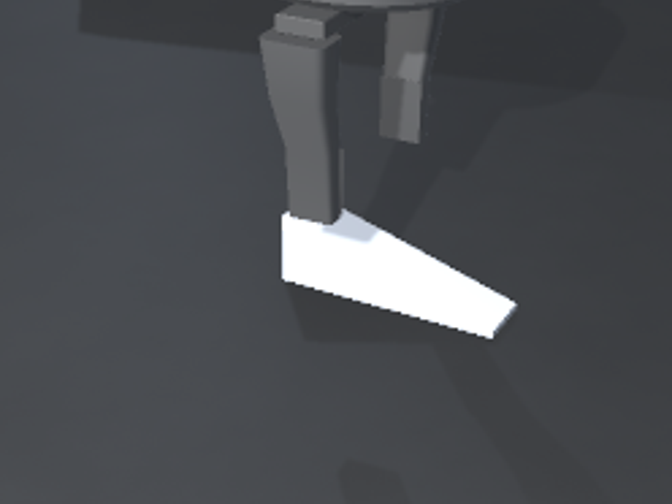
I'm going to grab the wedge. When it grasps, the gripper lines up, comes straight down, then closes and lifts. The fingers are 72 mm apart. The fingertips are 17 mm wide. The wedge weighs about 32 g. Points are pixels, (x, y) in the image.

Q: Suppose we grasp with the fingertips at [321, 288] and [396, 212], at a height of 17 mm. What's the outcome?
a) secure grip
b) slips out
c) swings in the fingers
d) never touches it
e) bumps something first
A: a
